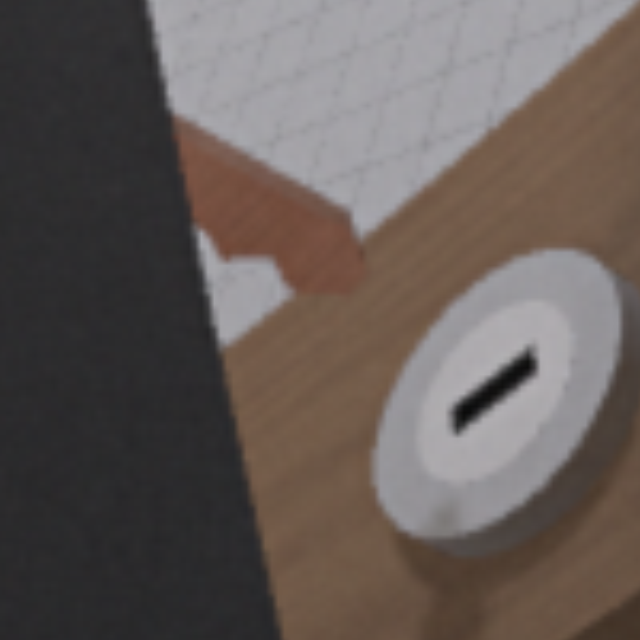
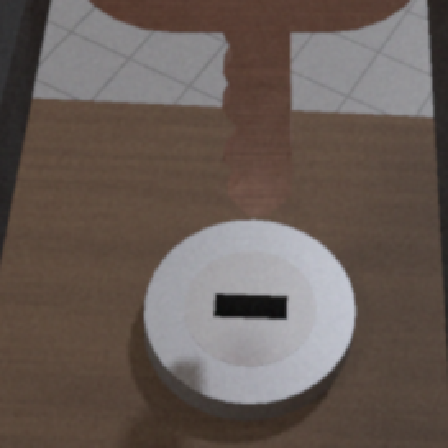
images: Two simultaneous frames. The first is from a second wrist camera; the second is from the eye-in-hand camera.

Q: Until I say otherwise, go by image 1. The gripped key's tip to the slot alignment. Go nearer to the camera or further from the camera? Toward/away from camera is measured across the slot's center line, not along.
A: Nearer
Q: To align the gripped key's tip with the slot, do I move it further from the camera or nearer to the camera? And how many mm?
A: Nearer, 2.5 mm
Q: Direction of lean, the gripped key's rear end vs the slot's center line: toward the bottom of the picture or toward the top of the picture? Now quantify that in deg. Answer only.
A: Down, 4°
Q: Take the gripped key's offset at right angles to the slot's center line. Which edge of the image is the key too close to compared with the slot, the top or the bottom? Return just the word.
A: top
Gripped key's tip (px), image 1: (356, 275)
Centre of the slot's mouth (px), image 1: (493, 391)
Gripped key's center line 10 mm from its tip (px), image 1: (216, 200)
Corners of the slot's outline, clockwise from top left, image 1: (449, 408), (533, 344), (539, 372), (454, 438)
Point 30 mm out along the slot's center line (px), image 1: (96, 134)
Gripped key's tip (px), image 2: (258, 206)
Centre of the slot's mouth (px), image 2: (250, 306)
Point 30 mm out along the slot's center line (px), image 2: (269, 81)
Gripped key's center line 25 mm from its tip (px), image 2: (251, 9)
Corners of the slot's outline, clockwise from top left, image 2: (214, 293), (287, 296), (287, 320), (213, 317)
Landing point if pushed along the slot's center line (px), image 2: (252, 280)
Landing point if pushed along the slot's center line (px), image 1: (487, 359)
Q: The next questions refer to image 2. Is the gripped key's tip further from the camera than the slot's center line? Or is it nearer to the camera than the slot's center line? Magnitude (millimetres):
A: Further, 2.9 mm
